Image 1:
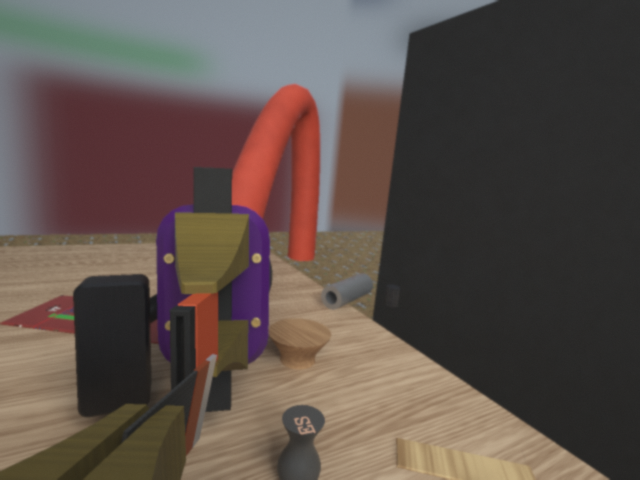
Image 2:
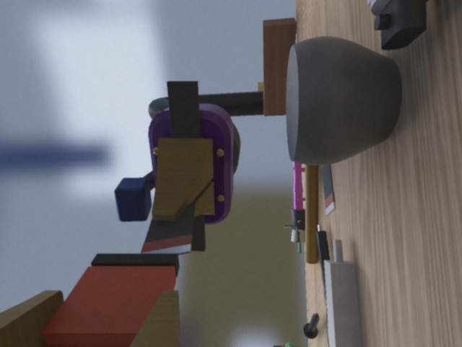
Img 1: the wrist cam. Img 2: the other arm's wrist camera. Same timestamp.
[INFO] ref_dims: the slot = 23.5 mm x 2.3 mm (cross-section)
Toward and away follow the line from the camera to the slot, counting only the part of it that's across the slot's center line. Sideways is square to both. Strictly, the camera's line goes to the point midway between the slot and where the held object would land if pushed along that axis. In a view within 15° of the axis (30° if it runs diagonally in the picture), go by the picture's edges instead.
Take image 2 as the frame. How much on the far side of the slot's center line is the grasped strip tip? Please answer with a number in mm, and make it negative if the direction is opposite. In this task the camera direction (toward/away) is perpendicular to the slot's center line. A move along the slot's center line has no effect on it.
11.0
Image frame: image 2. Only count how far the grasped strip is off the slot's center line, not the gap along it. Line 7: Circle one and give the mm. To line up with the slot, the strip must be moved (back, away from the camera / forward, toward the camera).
Forward, toward the camera, 11.0 mm
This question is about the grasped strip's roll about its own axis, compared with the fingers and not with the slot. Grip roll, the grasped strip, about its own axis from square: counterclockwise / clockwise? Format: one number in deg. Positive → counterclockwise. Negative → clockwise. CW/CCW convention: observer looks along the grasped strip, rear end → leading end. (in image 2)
-11
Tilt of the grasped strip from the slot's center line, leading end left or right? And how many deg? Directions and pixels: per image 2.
Right, 5°
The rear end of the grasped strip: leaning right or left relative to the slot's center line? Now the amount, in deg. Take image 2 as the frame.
Left, 5°
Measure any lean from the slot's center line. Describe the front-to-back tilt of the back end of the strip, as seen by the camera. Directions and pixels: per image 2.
Leaning toward the camera
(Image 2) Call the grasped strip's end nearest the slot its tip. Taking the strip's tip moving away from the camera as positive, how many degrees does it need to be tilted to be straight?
-4°
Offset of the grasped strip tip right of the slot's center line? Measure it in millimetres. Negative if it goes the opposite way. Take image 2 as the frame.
8.2
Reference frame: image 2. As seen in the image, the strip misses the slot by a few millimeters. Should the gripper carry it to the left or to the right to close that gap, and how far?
To the left, 8.2 mm
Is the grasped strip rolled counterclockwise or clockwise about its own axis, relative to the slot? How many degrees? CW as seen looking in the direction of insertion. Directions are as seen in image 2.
Clockwise, 11°
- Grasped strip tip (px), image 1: (206, 396)
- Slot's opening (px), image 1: (179, 355)
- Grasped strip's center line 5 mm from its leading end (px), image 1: (196, 406)
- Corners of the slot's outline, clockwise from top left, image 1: (175, 316), (183, 316), (183, 392), (176, 392)
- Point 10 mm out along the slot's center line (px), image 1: (164, 370)
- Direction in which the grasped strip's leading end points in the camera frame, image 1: [0.12, -0.04, 0.99]
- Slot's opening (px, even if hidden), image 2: (139, 259)
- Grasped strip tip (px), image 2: (164, 256)
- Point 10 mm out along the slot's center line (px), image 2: (147, 240)
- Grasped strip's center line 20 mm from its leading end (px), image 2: (171, 224)
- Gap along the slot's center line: 16.7 mm
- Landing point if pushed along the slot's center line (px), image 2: (153, 288)
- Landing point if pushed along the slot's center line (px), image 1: (224, 367)
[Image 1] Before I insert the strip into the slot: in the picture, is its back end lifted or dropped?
Lifted
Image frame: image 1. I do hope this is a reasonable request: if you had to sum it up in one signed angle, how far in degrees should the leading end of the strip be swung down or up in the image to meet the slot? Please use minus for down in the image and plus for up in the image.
+3°
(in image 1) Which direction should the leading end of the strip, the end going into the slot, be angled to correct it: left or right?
left
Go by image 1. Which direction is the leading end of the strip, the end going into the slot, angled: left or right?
right
